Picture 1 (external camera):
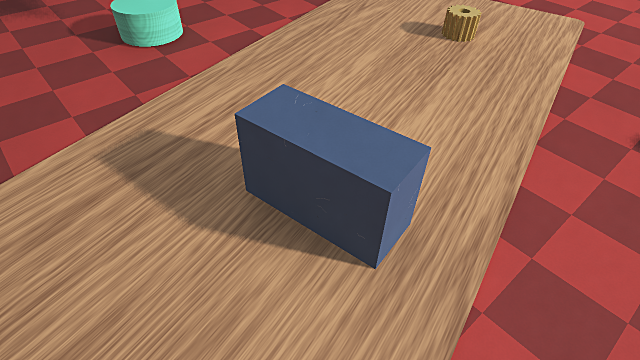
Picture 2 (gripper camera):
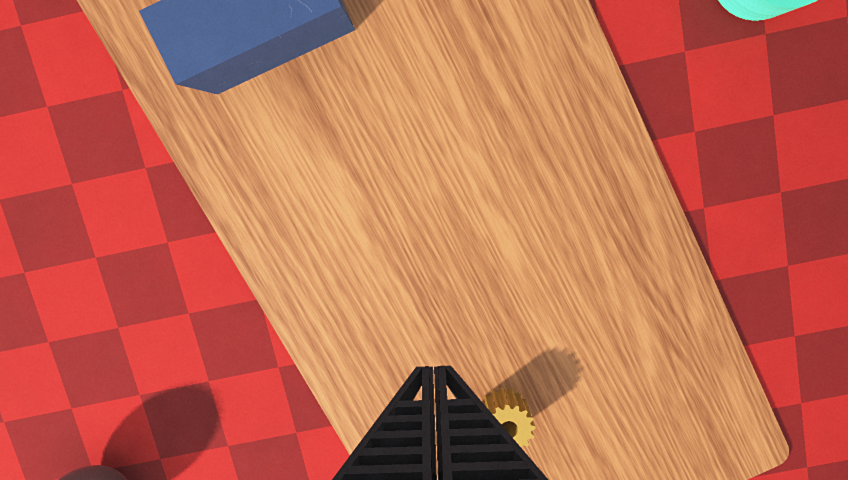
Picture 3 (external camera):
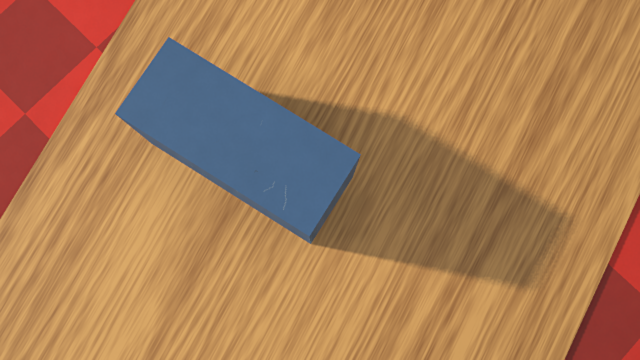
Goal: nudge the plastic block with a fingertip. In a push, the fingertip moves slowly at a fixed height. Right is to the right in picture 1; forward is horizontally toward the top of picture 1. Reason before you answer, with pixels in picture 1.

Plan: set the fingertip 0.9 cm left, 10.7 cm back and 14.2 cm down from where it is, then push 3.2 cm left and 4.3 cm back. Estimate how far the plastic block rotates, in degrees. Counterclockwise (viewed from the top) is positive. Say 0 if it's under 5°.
Center of mass: [326, 171]
Path: [422, 183] to [361, 257]
Looking along the push, its line passes 3.1 cm left of the center of mass.
Pushing on the left turns it clockwise.
Answer: -39
